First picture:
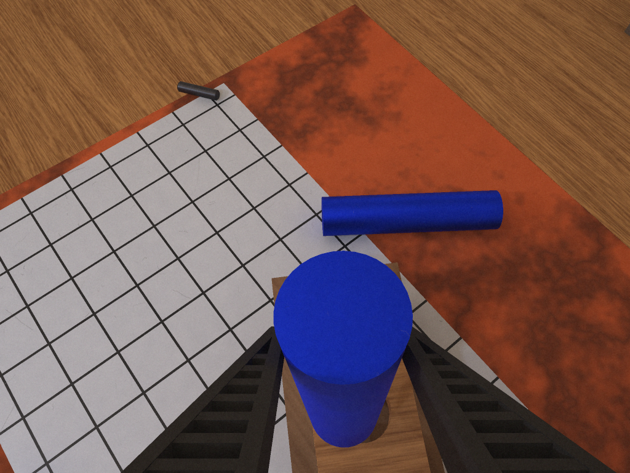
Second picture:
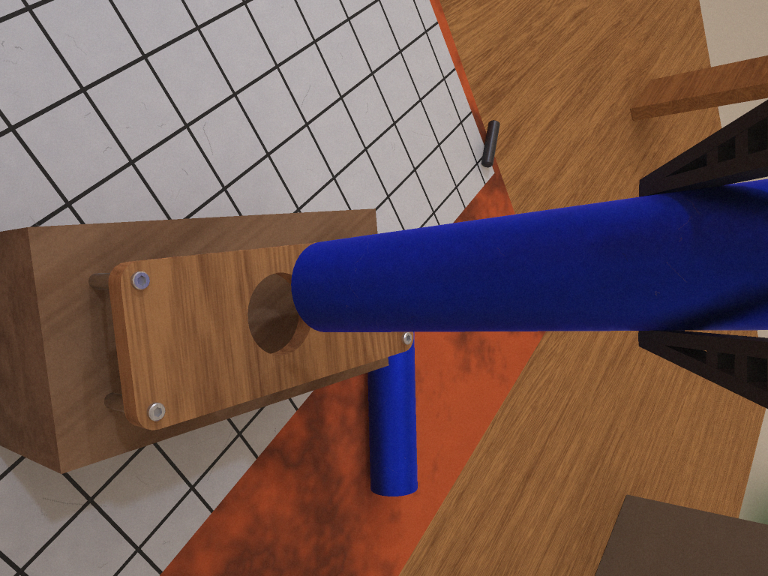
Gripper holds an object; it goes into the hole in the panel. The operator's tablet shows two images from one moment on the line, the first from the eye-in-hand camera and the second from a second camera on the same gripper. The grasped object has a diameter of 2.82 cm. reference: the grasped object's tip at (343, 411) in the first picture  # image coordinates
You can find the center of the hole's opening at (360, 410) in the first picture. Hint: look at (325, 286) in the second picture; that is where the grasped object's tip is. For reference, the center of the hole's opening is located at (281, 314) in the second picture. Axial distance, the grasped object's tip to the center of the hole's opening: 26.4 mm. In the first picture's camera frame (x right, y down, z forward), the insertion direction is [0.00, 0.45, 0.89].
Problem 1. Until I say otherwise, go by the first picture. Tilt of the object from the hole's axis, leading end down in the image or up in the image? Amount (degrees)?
0 degrees
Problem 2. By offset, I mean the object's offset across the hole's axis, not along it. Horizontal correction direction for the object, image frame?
right
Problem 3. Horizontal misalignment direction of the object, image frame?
left
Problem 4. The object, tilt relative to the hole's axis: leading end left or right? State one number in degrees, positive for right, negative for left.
3
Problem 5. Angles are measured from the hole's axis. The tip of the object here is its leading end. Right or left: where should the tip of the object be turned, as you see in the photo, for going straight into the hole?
left
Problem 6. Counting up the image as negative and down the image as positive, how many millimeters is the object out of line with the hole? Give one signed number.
+4.1 mm
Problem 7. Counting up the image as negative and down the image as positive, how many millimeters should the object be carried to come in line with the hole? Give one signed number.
-4.1 mm
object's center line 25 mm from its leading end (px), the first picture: (343, 400)
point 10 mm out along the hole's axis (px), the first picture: (362, 407)
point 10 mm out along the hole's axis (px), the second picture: (300, 314)
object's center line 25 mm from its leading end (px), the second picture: (386, 282)
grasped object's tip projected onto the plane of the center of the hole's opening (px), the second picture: (272, 286)
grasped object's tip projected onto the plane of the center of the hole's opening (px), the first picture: (340, 419)
